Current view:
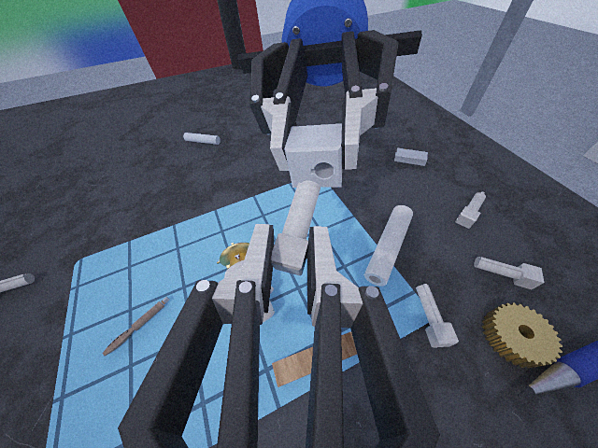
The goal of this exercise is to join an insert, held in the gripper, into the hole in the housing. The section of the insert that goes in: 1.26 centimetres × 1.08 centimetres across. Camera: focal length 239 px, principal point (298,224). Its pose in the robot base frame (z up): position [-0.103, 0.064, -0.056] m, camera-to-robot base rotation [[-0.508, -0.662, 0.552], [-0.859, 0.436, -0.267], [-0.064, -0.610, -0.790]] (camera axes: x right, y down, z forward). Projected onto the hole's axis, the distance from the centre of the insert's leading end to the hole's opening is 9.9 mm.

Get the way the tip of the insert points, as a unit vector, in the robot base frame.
[0.66, -0.72, 0.24]

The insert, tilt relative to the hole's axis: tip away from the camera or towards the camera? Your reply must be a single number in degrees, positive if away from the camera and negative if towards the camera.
-17

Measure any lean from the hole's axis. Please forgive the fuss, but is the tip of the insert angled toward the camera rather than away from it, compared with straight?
Yes

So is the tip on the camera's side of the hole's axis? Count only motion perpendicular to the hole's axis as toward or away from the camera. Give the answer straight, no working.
No

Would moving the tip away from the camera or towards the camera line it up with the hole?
Towards

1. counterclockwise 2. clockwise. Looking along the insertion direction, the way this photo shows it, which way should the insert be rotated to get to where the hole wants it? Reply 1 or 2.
1

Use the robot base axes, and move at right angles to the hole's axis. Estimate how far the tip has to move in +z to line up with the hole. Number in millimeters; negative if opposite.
3.1

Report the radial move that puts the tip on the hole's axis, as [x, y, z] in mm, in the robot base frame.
[-3.8, -5.0, 3.1]

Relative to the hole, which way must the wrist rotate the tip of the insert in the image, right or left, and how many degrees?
Left, 7 degrees

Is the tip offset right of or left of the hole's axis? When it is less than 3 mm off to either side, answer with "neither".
Left

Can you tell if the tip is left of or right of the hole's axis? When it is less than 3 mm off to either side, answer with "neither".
Left
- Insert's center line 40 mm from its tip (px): (290,253)
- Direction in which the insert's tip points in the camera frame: [0.27, -0.89, 0.36]
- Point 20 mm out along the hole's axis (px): (320,195)
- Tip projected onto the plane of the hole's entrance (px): (312,175)
